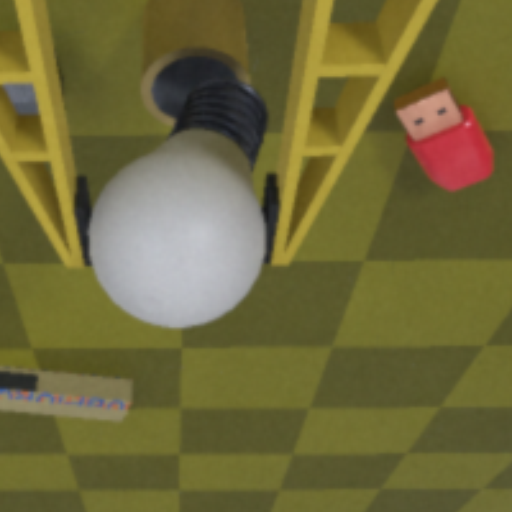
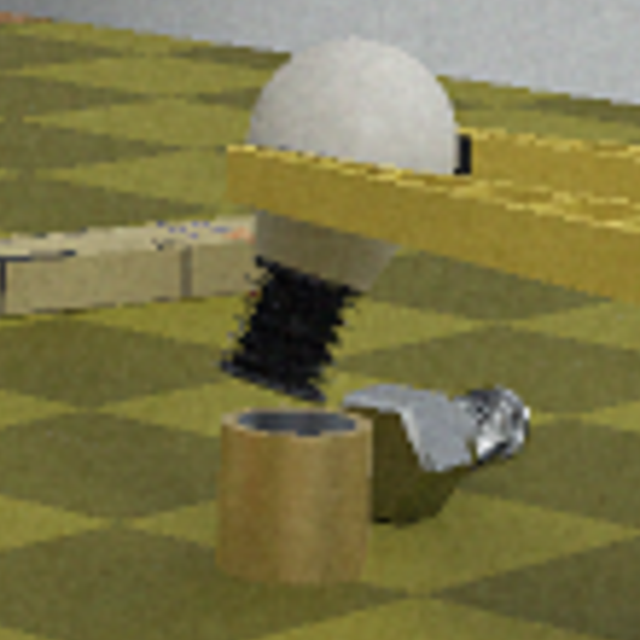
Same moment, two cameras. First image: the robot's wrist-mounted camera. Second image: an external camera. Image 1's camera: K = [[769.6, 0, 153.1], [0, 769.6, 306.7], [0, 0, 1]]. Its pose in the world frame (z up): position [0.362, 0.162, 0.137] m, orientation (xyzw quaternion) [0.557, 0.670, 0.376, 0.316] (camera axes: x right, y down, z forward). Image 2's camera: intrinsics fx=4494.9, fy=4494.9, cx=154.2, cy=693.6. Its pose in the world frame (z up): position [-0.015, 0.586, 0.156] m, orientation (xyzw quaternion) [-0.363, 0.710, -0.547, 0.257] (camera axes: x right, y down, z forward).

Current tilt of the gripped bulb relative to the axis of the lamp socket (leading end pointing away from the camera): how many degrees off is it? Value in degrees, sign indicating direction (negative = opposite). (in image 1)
9

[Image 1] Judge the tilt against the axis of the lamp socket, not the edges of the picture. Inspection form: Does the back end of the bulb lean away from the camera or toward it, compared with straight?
The back end leans 9° toward the camera.

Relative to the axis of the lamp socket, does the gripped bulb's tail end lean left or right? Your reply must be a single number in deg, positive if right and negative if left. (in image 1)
-16

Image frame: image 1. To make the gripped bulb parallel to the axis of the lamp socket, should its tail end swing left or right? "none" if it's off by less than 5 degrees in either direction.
right

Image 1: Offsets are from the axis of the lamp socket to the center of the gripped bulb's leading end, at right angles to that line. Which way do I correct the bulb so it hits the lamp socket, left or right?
left

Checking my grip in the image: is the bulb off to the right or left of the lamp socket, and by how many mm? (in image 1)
Right, 6.1 mm
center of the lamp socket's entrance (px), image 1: (195, 90)
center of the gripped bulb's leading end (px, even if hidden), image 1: (227, 112)
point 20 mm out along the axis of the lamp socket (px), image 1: (197, 167)
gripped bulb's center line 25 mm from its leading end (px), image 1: (193, 197)
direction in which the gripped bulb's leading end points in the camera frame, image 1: [0.29, -0.75, 0.60]
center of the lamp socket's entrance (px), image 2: (297, 421)
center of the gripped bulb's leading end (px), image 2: (270, 387)
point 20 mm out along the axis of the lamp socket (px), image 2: (303, 282)
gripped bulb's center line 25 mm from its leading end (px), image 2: (328, 217)
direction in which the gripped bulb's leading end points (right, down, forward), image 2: [-0.32, 0.94, 0.13]
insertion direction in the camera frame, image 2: [-0.03, 0.96, 0.27]
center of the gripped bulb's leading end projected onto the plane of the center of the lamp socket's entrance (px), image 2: (269, 427)
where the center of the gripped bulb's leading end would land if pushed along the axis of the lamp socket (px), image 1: (226, 91)
